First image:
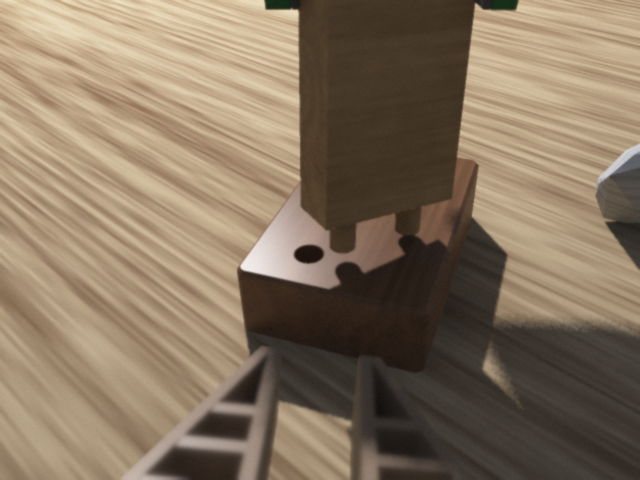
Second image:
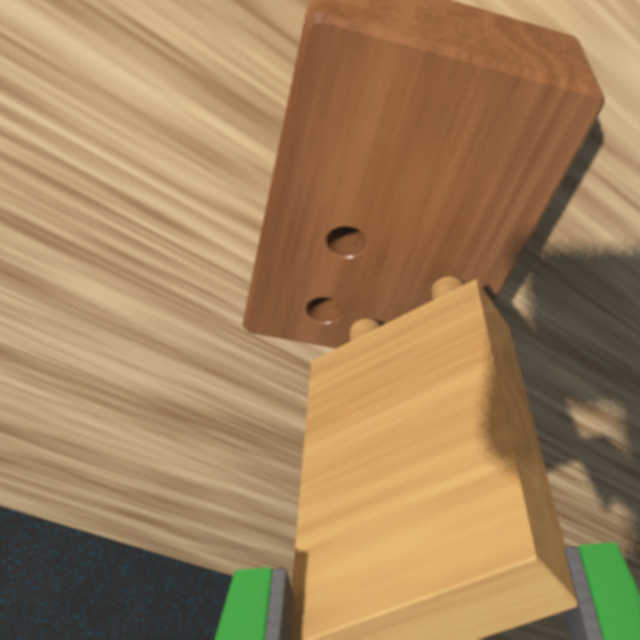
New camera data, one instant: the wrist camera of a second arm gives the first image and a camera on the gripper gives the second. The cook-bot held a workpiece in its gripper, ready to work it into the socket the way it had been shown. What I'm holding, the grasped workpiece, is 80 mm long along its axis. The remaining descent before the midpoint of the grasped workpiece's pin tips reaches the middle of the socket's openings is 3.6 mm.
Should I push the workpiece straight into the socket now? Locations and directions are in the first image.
No. Tilt the workpiece's back end 7 deg toward the camera, pivoting on its leading end. Turn it 42 deg counterclockwise, as seen from its back end. Move the workpiece 17.2 mm left and 8.3 mm away from the camera. Then slide it straight in.

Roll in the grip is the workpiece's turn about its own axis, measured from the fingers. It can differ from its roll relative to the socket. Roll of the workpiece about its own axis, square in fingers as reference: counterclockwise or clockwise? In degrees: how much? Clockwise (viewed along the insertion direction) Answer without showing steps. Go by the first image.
counterclockwise, 28 deg
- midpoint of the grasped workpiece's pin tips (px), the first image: [375, 239]
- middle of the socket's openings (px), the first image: [321, 232]
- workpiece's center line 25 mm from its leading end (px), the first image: [379, 166]
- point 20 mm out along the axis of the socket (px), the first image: [320, 181]
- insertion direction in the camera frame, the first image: [0.04, 0.80, 0.60]
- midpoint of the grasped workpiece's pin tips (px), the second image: [406, 309]
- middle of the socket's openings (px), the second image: [334, 278]
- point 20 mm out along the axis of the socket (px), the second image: [330, 339]
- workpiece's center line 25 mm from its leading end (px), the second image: [411, 380]
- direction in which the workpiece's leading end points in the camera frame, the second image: [-0.04, -0.60, 0.80]
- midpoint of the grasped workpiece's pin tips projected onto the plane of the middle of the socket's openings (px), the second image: [405, 299]
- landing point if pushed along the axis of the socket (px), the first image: [375, 247]
